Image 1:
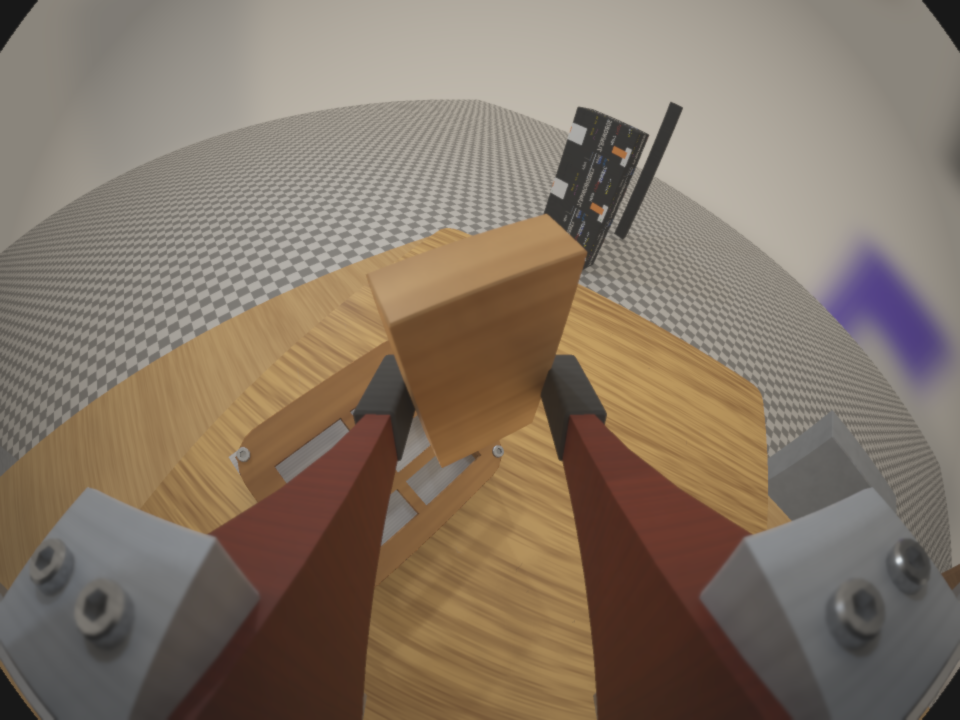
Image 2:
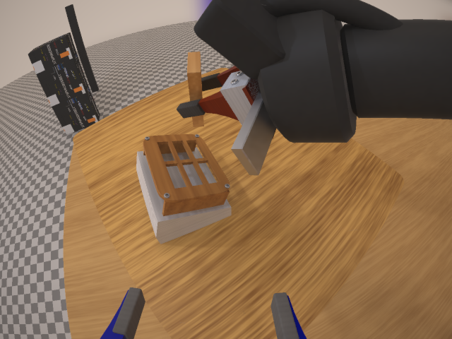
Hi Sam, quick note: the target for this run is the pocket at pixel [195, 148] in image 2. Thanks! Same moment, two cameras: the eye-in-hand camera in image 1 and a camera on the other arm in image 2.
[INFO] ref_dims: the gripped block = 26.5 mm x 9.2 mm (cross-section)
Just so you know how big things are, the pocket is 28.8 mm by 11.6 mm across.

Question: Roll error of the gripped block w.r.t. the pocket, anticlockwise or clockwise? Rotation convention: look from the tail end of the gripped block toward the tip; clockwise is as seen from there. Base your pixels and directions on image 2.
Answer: Clockwise
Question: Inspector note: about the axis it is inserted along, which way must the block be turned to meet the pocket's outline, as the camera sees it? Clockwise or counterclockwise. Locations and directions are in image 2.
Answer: counterclockwise
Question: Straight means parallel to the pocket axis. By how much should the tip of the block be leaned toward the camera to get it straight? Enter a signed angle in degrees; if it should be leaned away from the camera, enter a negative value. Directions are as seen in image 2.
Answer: 22.5°
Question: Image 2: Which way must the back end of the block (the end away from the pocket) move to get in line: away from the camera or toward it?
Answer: Away from the camera
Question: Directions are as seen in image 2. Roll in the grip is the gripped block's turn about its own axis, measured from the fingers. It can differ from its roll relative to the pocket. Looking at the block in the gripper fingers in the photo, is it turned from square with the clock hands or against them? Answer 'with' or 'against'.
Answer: against
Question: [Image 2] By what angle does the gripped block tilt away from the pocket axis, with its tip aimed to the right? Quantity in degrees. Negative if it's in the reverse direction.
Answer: 12.7
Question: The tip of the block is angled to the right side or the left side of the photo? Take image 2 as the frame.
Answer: It is angled to the right side.
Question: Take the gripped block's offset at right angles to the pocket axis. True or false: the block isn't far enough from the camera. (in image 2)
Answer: True
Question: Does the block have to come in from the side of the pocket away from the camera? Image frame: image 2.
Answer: No
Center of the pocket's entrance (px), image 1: (445, 468)
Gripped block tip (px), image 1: (479, 431)
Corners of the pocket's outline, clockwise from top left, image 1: (405, 481), (462, 432), (481, 455), (427, 506)
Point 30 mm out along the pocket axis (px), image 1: (480, 456)
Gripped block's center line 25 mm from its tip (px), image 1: (479, 387)
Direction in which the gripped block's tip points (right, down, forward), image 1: [0.00, 0.52, 0.85]
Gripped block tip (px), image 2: (198, 115)
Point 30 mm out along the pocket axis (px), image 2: (202, 123)
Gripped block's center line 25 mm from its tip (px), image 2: (196, 95)
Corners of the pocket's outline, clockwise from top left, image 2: (185, 140), (196, 139), (206, 157), (195, 158)
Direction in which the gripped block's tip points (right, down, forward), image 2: [-0.04, 0.46, 0.89]
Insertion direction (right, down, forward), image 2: [-0.29, 0.72, 0.63]
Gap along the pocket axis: 3.85 cm
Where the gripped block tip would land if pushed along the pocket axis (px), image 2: (189, 148)
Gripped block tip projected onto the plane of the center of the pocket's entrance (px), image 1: (434, 453)
